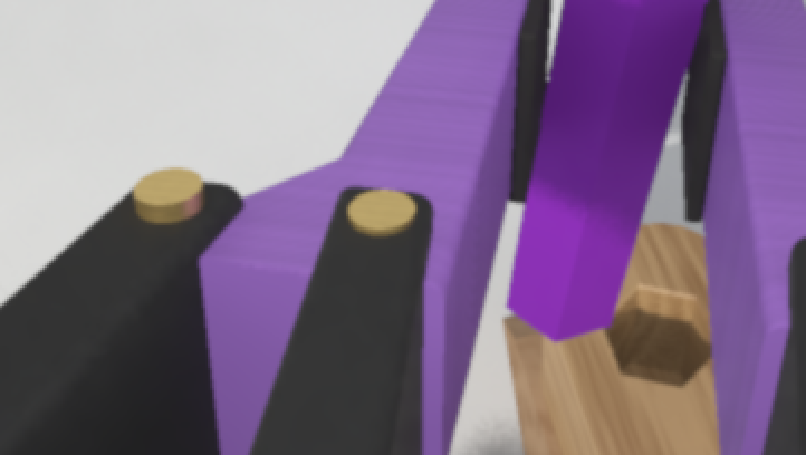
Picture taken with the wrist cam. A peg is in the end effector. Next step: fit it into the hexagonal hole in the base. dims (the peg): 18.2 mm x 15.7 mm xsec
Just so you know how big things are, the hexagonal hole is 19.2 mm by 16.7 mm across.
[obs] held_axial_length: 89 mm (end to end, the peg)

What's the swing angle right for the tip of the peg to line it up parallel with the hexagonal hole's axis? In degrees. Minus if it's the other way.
+7

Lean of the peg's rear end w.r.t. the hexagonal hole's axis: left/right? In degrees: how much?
7° right

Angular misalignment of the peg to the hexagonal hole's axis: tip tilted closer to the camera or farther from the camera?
closer

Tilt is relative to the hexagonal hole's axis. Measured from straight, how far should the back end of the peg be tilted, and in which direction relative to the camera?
3°, toward the camera

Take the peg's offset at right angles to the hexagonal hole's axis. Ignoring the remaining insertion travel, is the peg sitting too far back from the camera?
No.

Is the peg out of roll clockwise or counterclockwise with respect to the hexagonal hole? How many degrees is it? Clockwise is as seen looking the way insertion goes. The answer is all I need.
23° clockwise

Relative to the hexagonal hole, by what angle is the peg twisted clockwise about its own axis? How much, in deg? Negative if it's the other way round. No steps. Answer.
+23

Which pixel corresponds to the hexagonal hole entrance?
[660, 334]

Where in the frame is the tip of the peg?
[559, 296]

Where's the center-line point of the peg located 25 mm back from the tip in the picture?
[586, 184]

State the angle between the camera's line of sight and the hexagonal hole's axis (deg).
34

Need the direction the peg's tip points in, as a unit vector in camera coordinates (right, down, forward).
[-0.14, 0.78, 0.61]

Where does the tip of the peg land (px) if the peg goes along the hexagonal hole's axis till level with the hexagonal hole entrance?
[557, 349]

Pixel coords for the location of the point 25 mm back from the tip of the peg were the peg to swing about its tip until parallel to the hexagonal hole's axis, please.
[564, 187]

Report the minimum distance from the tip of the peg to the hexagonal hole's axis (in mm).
17.1
